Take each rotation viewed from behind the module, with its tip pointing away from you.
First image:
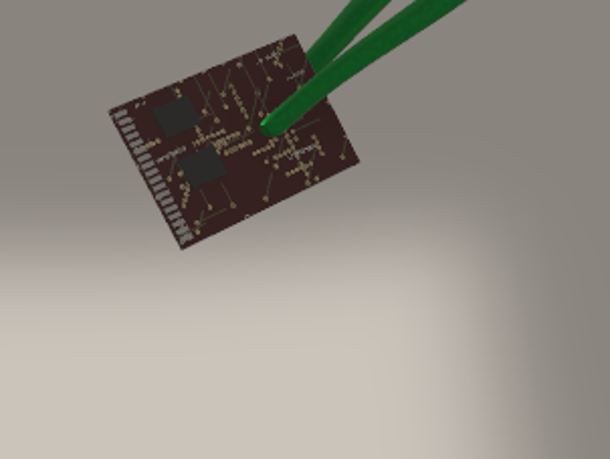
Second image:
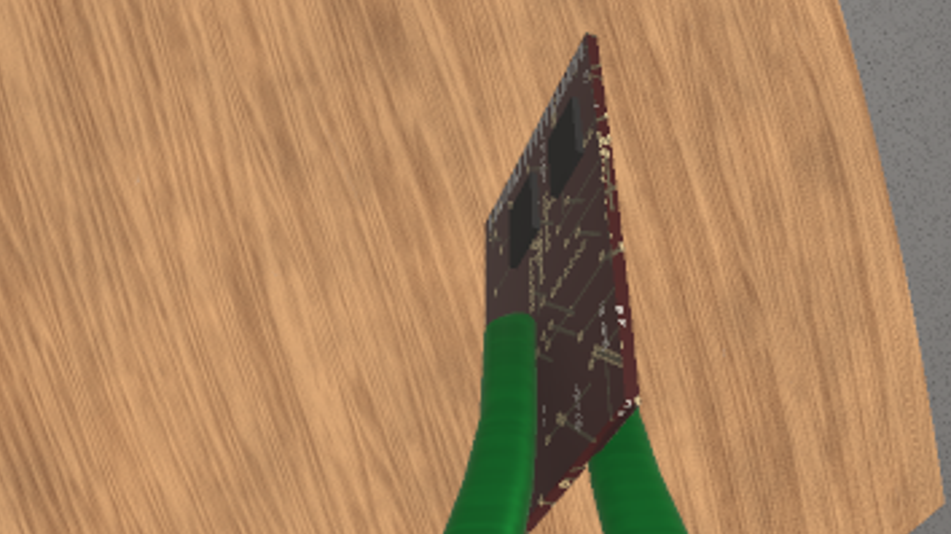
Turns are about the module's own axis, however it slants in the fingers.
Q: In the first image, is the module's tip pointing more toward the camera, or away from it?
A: toward

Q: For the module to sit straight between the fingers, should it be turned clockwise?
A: no

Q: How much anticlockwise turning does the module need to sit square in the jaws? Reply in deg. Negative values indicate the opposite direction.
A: 25
